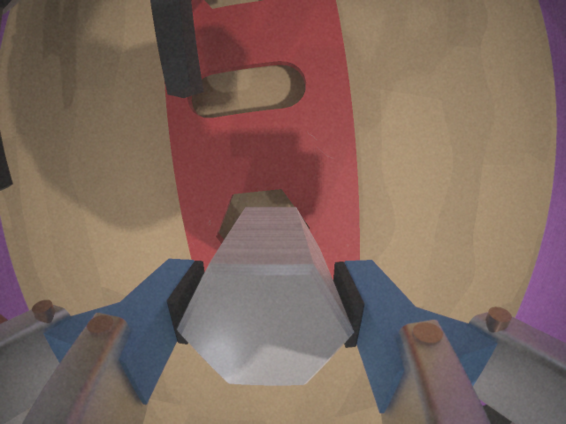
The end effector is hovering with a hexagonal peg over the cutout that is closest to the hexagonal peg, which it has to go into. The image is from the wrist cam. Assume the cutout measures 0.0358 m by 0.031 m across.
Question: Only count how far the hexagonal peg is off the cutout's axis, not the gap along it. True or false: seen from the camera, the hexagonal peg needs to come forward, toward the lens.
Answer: True
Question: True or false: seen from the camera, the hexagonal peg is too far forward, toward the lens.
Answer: False
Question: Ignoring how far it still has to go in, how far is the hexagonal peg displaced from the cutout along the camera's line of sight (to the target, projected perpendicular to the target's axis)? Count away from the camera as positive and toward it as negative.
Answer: +1 mm
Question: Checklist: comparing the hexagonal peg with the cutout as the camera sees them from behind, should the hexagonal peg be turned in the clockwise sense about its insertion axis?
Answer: No
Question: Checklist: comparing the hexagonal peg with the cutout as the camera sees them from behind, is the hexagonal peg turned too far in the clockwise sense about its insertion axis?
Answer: Yes
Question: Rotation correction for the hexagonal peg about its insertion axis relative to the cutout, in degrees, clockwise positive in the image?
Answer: -6
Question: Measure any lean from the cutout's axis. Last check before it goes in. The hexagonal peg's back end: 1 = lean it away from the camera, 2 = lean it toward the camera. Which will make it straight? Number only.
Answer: 1
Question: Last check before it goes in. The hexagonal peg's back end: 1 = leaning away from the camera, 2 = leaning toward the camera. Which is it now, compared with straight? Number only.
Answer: 2
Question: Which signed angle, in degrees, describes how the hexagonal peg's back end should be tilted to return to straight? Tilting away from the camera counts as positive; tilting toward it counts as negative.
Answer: +2°
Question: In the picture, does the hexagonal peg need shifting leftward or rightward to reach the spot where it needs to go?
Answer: It needs shifting leftward.
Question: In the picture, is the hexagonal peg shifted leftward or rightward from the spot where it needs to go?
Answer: It's shifted rightward.
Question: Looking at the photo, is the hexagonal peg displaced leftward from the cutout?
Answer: No
